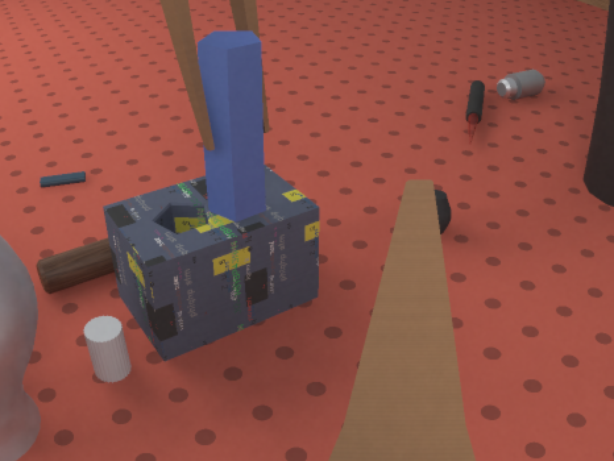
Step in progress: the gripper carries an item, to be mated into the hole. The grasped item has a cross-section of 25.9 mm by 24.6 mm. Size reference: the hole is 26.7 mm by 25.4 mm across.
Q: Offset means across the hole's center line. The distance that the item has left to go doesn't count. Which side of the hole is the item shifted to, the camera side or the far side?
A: The camera side, 12 mm.
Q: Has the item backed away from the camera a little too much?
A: No
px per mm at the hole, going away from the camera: 1.1
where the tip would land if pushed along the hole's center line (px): [239, 226]
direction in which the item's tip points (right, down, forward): [-0.06, 0.89, 0.46]
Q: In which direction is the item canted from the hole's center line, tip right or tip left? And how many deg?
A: right, 1 deg
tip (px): [237, 205]
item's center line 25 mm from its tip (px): [234, 156]
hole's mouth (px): [183, 216]
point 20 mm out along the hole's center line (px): [179, 179]
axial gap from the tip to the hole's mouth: 11 mm
